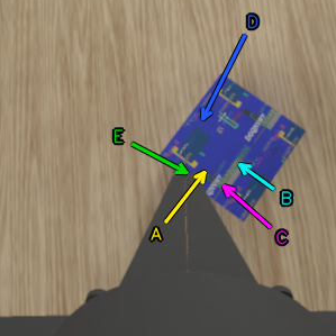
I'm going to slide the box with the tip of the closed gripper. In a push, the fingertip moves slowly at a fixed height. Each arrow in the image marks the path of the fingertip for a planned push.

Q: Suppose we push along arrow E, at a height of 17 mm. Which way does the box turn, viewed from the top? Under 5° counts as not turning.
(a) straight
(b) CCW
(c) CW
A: b

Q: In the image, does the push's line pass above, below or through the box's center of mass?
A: Below it

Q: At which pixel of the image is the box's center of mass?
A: [225, 149]

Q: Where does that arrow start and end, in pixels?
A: From [132, 144] to [186, 172]
